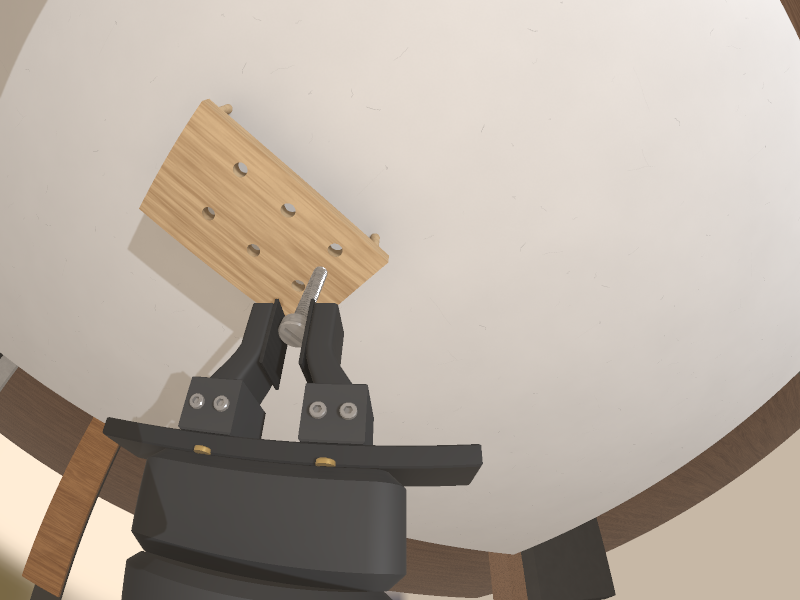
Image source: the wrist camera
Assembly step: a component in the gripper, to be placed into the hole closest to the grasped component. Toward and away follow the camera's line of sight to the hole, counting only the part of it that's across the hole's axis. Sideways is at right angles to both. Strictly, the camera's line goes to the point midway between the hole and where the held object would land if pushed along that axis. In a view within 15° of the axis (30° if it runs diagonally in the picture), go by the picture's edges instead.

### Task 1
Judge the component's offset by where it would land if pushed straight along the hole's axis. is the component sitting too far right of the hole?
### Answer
no

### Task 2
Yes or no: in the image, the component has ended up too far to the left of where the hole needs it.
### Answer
Yes

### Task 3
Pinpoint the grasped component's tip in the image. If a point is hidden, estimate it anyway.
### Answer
(320, 272)

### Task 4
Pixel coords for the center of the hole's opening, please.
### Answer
(335, 250)

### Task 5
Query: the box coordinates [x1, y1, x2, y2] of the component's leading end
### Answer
[314, 266, 327, 278]

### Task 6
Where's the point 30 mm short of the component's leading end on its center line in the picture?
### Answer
(301, 317)

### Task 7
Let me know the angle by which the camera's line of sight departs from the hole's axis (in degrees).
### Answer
30°

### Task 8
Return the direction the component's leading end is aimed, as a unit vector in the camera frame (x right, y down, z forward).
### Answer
[0.05, -0.58, 0.81]

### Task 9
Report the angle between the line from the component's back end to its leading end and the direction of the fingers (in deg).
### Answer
14°

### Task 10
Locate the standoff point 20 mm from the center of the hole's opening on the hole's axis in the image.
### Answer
(327, 273)

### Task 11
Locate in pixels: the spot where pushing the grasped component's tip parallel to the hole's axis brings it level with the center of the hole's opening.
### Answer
(328, 249)

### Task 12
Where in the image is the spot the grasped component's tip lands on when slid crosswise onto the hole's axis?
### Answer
(327, 273)

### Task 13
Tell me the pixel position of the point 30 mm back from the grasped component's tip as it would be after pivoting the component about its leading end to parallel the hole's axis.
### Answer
(305, 318)

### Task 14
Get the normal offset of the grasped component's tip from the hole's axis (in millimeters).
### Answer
2.9 mm
